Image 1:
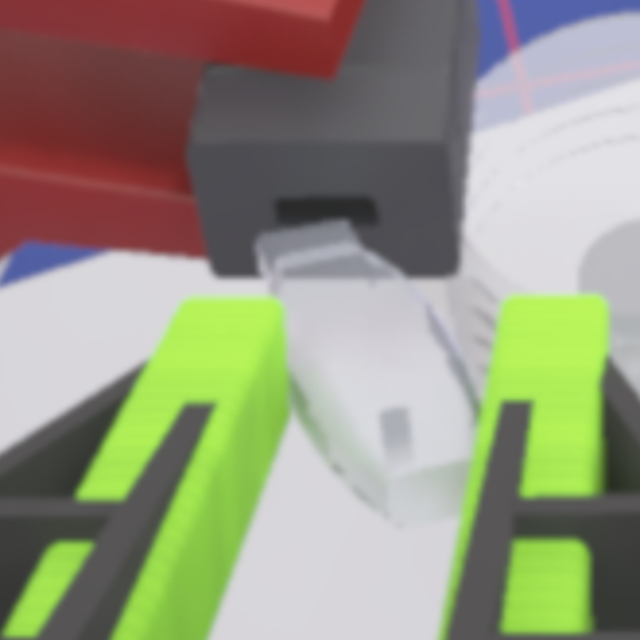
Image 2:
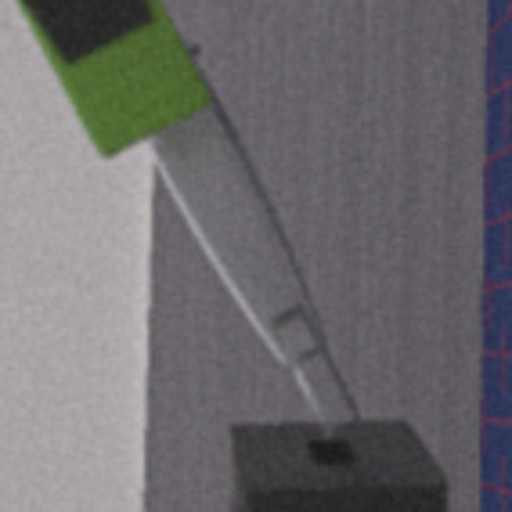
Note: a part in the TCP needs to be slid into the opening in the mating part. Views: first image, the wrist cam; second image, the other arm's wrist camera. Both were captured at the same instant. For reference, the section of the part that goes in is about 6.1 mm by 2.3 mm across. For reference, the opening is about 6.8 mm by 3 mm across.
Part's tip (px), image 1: (302,243)
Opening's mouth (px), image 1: (326,212)
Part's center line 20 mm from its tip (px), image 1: (362,354)
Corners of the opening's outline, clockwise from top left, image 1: (272,197), (375,196), (379,227), (277,228)
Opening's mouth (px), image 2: (331,452)
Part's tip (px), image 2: (345,427)
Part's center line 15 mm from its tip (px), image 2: (241,234)
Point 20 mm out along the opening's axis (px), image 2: (331,159)
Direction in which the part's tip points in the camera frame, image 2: [0.46, 0.87, -0.18]
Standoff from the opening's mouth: 0.21 cm
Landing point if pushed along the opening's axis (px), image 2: (345,457)
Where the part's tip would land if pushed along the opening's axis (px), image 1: (305,220)
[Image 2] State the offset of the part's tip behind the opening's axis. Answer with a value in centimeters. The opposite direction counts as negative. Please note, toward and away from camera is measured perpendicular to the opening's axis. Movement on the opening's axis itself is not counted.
-0.13
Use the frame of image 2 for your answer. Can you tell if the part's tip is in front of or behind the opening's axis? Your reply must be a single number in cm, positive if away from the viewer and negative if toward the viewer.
-0.13
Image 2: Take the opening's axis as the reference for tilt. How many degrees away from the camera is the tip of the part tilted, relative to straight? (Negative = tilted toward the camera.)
-18°
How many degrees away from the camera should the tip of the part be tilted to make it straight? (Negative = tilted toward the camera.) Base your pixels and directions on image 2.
18°
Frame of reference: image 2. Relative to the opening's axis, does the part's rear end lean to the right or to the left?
Left
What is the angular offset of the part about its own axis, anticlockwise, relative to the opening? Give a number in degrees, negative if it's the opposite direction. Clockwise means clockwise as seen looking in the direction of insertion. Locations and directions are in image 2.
0
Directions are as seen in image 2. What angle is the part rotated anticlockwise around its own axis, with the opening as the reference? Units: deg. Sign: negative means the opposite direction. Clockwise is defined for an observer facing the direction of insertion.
0
